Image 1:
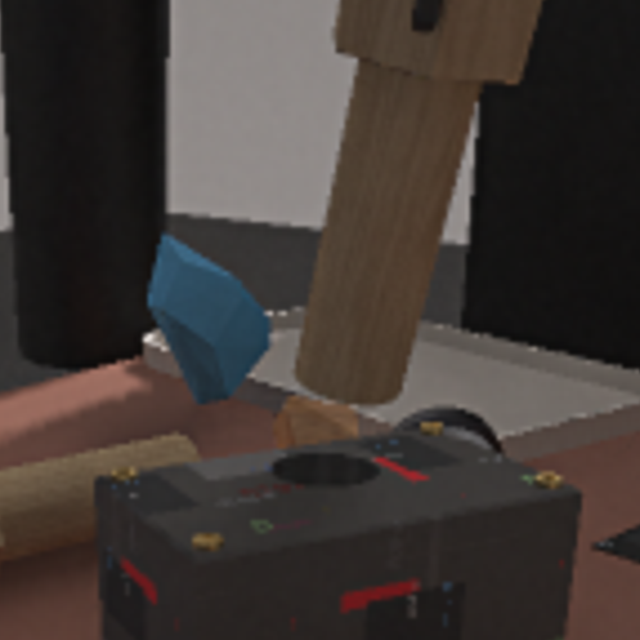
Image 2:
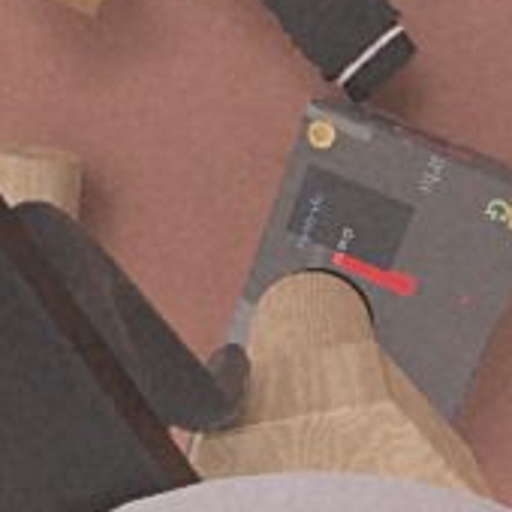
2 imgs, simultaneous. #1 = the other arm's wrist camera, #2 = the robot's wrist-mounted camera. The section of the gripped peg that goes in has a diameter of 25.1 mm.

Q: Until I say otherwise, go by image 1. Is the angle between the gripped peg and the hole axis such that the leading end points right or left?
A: left

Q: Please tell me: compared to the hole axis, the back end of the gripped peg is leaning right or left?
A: right

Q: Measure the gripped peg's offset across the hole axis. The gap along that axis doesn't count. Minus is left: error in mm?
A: 5 mm

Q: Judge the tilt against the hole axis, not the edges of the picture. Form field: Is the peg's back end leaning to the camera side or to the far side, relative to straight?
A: The back end leans 10° to the camera side.

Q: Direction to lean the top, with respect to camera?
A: Away from the camera.

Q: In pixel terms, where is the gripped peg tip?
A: (347, 380)

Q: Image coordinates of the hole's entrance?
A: (324, 469)

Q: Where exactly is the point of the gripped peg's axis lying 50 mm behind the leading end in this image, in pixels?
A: (398, 162)

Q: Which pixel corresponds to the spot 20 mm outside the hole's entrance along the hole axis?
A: (327, 386)

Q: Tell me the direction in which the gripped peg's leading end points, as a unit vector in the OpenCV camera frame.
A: [-0.15, 0.80, 0.58]

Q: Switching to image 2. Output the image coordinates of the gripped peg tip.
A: (310, 331)

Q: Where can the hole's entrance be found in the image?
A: (319, 323)

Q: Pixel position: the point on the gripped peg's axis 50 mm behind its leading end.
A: (316, 419)

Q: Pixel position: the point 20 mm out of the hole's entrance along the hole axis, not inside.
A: (298, 345)

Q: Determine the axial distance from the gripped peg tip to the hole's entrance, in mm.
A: 21 mm

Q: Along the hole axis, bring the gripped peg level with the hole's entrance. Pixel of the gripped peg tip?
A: (331, 308)

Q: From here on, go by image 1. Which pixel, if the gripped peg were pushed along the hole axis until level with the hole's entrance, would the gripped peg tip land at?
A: (343, 468)

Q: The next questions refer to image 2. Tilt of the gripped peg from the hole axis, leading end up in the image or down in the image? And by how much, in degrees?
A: up, 2°

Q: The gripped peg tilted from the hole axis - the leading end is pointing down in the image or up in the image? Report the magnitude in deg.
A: up, 2°
